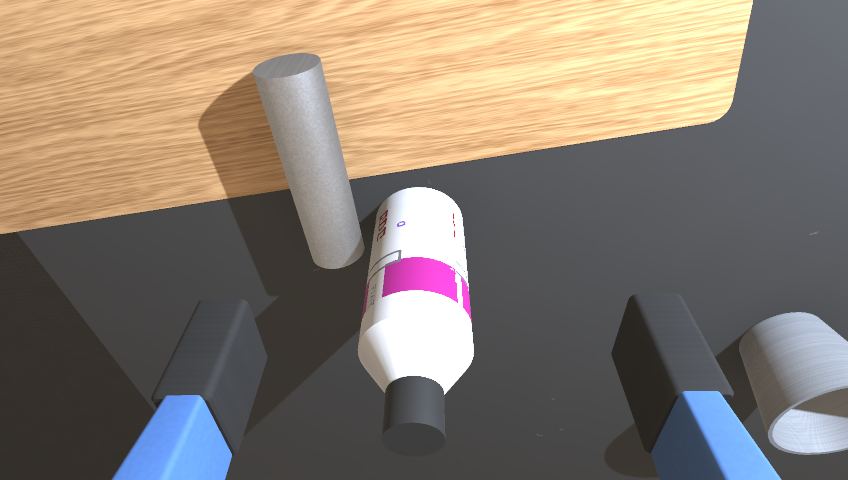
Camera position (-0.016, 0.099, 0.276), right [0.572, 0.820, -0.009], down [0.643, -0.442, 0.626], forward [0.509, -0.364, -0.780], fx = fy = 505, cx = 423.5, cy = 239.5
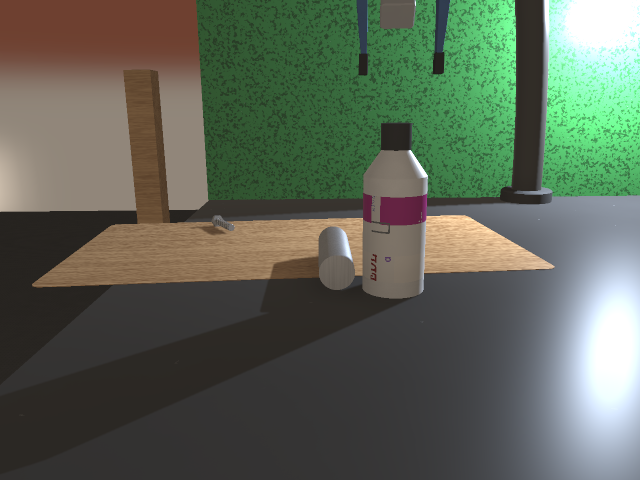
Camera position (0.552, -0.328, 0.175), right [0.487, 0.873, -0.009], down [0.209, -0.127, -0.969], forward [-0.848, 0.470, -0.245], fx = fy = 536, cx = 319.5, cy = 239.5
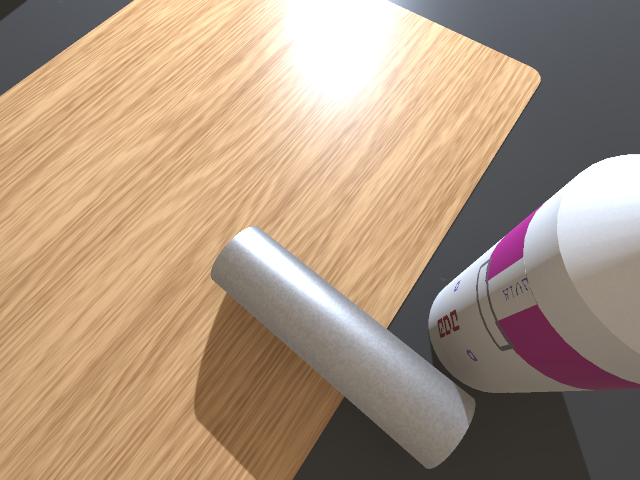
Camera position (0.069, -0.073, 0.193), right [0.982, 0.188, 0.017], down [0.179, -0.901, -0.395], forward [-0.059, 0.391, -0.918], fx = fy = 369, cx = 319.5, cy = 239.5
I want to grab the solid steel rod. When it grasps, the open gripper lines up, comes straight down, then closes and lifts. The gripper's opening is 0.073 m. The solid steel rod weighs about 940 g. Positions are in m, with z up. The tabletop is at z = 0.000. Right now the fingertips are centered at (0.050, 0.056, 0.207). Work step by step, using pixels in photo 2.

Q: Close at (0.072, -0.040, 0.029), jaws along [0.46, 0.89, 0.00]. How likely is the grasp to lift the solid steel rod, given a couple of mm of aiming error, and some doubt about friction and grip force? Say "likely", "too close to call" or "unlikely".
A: Open fingertips: (303, 244) and (370, 243)
Their height above the table: 0.029 m
Way in: clear.
The fingers overlap it by 0.006 m from their tips.
They meet a corner or a slope.
That's too steep for friction to hold.
Answer: unlikely
